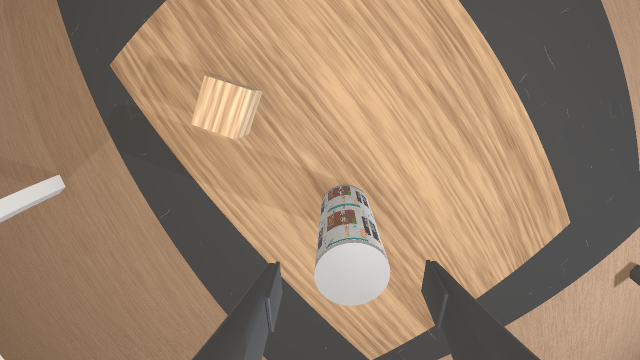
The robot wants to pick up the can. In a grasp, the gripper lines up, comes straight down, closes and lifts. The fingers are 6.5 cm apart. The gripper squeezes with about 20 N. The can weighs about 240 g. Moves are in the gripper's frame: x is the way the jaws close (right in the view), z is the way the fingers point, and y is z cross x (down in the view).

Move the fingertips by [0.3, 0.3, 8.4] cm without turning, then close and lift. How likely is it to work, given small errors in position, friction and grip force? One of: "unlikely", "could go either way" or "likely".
unlikely

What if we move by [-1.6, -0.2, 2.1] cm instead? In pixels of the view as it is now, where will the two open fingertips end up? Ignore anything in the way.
[256, 251] and [382, 252]

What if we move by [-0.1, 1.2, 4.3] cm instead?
[291, 254] and [401, 253]

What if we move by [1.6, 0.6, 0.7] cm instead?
[316, 280] and [447, 276]

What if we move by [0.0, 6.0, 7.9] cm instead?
[301, 285] and [386, 284]

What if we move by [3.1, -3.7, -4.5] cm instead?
[362, 257] and [556, 243]

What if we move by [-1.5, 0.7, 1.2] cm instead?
[256, 275] and [386, 276]

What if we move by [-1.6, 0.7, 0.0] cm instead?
[248, 288] and [387, 290]
